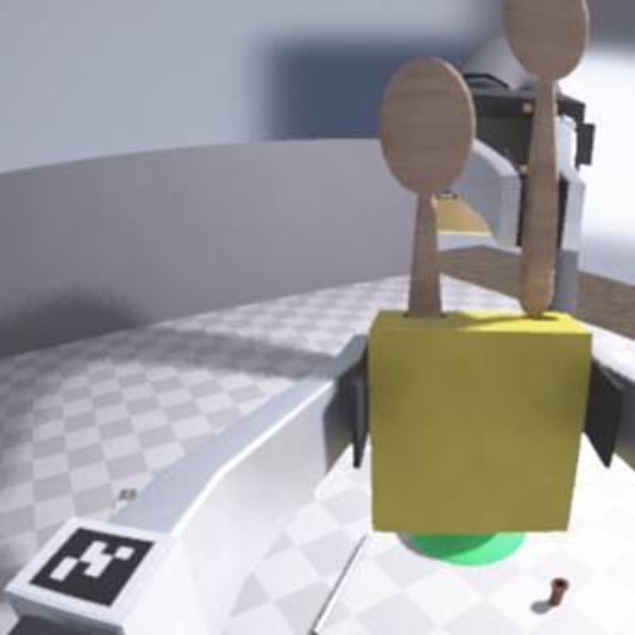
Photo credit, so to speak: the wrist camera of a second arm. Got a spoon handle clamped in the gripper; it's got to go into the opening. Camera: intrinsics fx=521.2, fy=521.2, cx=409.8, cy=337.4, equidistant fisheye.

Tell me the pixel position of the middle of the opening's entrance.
(538, 317)

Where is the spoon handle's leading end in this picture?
(533, 313)

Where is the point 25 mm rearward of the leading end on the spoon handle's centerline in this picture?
(539, 230)

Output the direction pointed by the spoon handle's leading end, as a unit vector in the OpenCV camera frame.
[-0.04, 0.97, 0.25]

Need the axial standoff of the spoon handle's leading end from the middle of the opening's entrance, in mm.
1.0

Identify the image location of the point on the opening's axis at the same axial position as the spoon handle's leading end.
(538, 314)

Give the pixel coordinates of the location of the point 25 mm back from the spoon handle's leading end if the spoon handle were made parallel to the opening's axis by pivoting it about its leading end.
(536, 230)

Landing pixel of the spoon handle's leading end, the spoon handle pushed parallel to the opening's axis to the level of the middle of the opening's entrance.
(533, 316)

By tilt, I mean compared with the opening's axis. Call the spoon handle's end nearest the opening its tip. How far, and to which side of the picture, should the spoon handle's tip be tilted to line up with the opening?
2° to the right

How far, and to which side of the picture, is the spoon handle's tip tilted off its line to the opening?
2° to the left

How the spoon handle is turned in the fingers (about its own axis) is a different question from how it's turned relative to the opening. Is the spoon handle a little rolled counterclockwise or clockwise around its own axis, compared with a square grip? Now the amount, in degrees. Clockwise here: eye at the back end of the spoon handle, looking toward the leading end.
8° counterclockwise

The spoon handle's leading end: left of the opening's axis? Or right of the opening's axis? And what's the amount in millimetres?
1.6 mm left

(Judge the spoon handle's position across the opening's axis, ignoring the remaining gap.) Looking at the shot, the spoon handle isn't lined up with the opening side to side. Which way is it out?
Left

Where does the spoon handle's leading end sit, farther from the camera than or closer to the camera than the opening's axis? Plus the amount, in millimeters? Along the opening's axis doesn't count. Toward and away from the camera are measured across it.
Unclear from this view: somewhere between 9.0 mm closer and 5.0 mm farther. A closer look or another angle would help.

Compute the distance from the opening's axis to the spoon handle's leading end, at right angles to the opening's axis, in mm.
2.4

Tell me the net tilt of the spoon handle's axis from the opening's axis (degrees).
2
